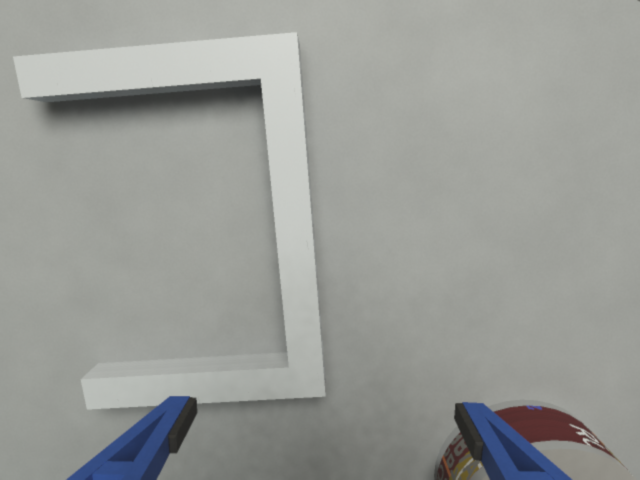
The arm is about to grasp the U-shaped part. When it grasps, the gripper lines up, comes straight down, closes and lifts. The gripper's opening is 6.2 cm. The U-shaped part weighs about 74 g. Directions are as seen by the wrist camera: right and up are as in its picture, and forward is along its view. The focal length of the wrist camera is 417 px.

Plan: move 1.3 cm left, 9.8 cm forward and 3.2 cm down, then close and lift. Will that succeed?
No

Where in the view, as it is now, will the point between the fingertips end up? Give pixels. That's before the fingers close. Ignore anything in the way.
[295, 392]

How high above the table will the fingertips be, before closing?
0.9 cm

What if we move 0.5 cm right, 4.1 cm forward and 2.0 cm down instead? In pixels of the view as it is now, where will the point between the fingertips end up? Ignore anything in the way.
[339, 418]

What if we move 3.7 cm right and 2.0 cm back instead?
[517, 448]

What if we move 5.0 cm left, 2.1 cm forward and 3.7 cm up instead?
[151, 251]
